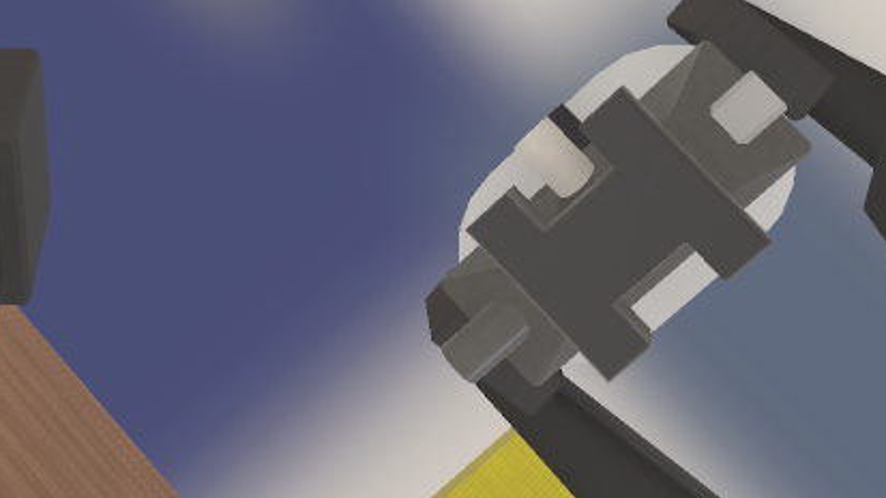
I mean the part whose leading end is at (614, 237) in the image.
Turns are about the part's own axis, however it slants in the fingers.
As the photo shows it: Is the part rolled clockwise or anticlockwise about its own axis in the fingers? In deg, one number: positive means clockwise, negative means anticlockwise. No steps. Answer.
7
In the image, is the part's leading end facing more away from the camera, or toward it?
toward
